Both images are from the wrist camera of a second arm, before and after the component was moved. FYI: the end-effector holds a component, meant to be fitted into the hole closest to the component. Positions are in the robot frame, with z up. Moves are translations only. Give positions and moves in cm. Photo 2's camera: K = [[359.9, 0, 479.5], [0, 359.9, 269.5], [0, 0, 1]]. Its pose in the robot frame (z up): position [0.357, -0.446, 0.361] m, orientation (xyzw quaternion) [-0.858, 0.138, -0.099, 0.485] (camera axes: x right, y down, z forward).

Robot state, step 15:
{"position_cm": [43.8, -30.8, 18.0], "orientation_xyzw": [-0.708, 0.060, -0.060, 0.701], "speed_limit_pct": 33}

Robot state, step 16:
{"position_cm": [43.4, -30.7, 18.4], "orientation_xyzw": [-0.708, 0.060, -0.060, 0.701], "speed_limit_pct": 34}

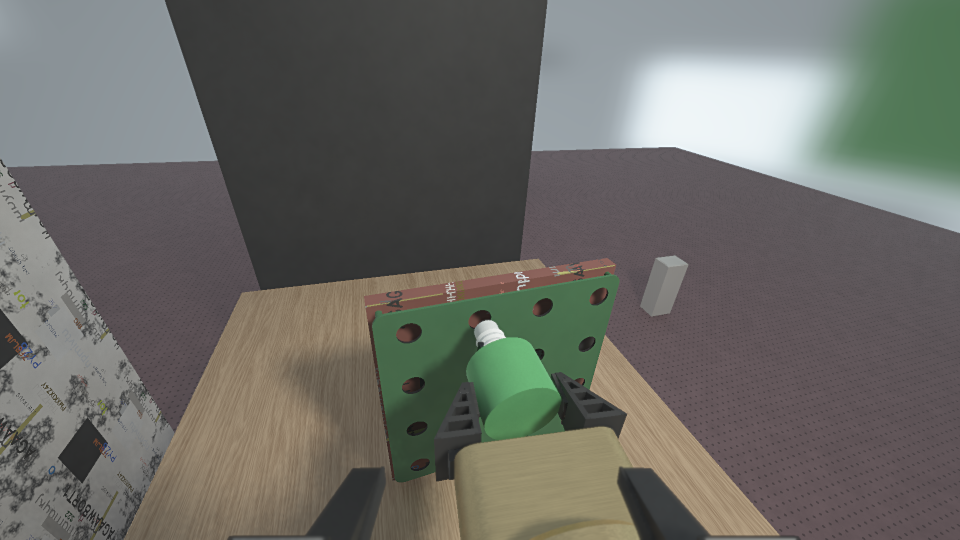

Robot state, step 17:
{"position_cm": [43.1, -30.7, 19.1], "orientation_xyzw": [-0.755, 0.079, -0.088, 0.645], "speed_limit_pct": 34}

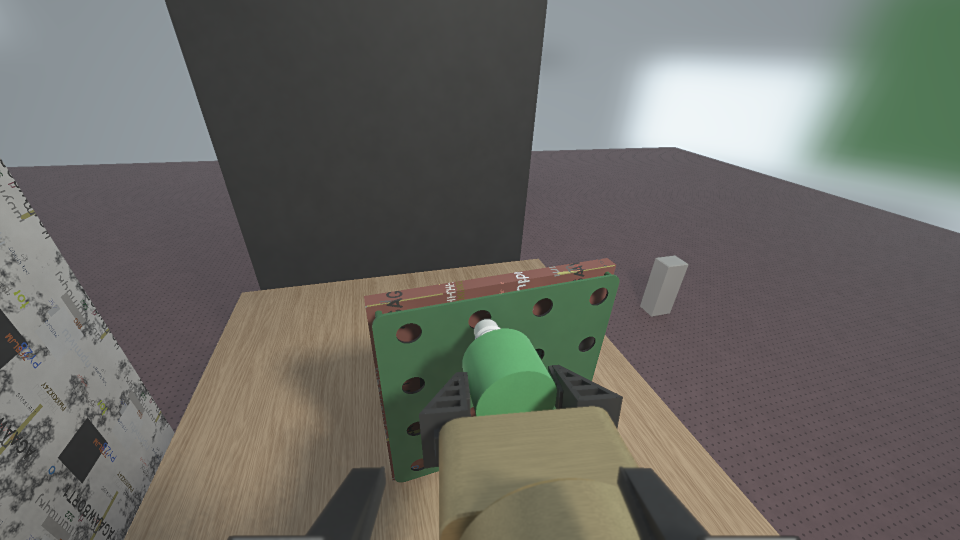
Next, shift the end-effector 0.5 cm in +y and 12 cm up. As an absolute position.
[43.1, -30.2, 31.1]
